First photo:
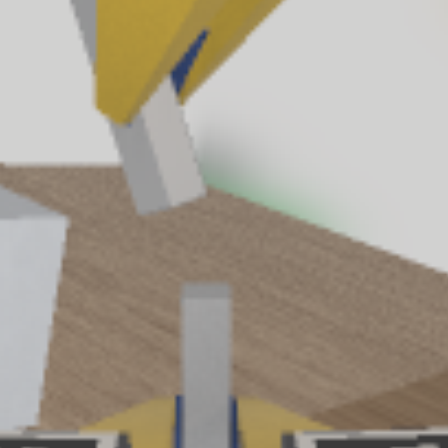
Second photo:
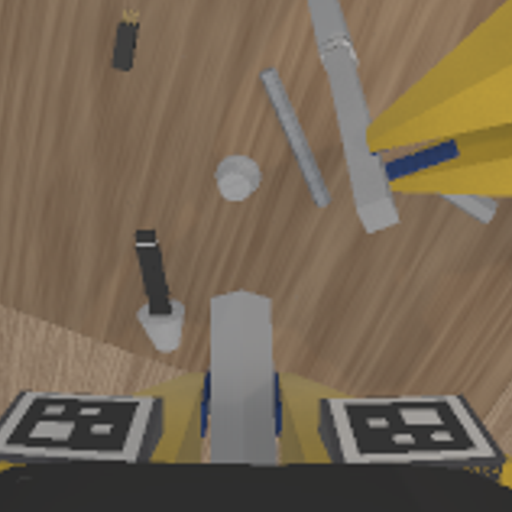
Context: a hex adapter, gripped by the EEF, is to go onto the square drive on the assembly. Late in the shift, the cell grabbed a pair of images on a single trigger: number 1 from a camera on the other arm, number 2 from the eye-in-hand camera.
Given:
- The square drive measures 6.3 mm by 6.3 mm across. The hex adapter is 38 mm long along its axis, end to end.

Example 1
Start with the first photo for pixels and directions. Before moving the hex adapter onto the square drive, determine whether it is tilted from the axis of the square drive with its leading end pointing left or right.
right
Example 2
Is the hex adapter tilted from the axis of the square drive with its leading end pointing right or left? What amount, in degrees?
right, 17°
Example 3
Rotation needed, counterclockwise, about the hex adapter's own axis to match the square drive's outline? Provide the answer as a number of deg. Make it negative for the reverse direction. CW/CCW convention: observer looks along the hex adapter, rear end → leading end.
-1
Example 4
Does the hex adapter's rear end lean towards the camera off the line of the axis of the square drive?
no
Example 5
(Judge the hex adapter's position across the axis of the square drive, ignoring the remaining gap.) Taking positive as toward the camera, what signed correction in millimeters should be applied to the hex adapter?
+30.6 mm
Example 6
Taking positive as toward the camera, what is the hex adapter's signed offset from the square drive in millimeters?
-30.6 mm
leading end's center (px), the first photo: [173, 203]
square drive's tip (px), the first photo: [205, 291]
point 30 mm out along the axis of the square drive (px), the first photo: [205, 61]
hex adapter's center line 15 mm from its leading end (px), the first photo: [145, 113]
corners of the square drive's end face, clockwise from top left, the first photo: [182, 283], [229, 283], [230, 299], [181, 299]
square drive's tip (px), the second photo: [378, 215]
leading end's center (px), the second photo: [239, 305]
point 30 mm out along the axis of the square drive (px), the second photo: [405, 337]
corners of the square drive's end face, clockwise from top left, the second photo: [355, 209], [388, 196], [400, 221], [368, 234]
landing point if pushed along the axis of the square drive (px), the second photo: [239, 289]
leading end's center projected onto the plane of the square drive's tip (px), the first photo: [173, 229]
